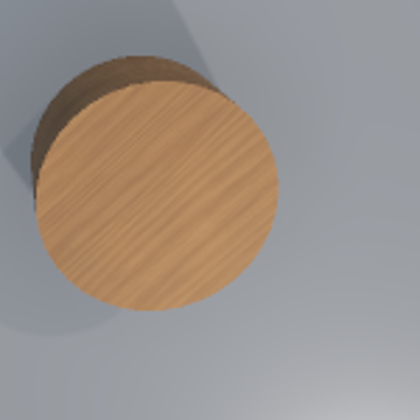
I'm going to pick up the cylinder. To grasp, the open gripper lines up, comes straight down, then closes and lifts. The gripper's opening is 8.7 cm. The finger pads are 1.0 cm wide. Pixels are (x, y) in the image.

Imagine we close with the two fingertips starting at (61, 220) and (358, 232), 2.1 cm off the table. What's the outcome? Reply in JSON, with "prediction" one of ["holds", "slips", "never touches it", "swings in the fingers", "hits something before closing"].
{"prediction": "hits something before closing"}
